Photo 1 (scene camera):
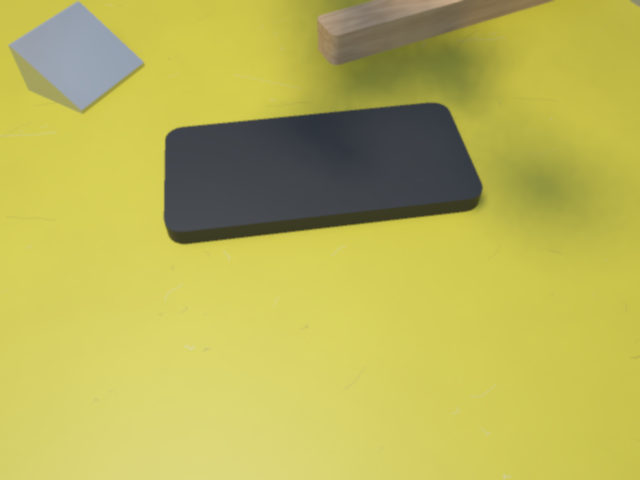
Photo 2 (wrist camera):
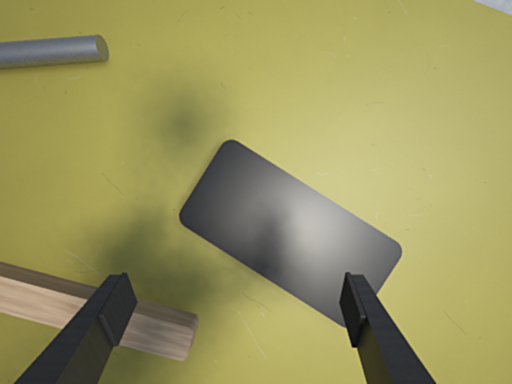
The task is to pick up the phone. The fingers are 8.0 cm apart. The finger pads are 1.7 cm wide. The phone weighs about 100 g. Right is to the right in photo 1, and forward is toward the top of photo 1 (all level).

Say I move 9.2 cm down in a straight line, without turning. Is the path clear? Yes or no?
Yes
